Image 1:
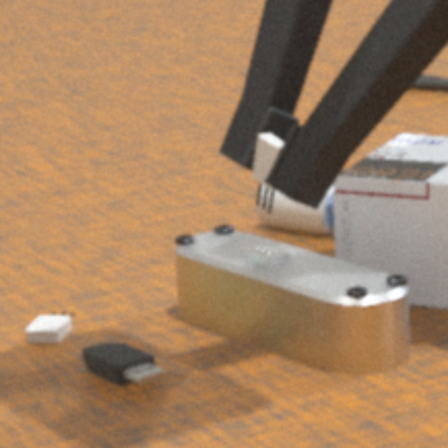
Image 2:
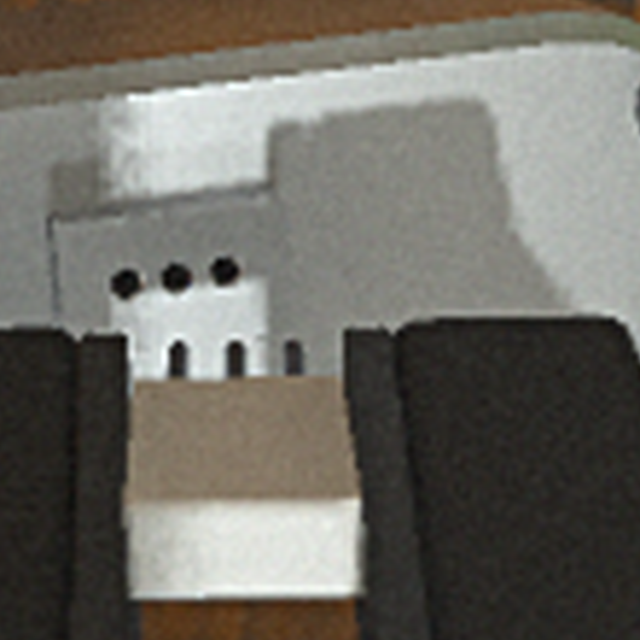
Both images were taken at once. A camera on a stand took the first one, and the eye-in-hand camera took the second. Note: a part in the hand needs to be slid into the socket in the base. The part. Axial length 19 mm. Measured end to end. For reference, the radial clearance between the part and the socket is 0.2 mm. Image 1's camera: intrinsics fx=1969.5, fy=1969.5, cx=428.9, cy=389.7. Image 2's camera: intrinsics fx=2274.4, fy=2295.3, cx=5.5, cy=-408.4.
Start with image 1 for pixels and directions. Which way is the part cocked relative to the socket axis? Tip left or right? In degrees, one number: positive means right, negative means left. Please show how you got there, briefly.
Tip at (263, 209)
10 mm back along its center line: (269, 173)
If it were straight, that would be at (261, 171)
The difference has a component of 7.4 px right
At about 3.92 px/mm, that's 7.4 / 3.92 = 1.9 mm
Its rear end leans asin(1.9 / 10) = 11° that way, so its tip points left
Final answer: -11
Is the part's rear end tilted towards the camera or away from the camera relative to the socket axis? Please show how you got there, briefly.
If it were straight, the part would be seen about 75° from end-on
It's seen about 66° from end-on
Its rear end leans 75 - 66 = 9° towards the camera, so its tip points away from the camera
Final answer: towards
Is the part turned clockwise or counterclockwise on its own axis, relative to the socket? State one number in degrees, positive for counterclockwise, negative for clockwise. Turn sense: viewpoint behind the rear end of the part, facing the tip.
-2
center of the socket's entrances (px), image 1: (265, 251)
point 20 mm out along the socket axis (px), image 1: (261, 176)
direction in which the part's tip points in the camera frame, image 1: [-0.18, 0.86, 0.47]
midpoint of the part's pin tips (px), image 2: (235, 351)
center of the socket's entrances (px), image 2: (176, 278)
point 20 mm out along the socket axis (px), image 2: (289, 415)
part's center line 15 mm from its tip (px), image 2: (242, 501)
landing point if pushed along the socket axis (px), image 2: (176, 279)
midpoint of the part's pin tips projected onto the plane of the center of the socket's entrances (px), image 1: (265, 251)
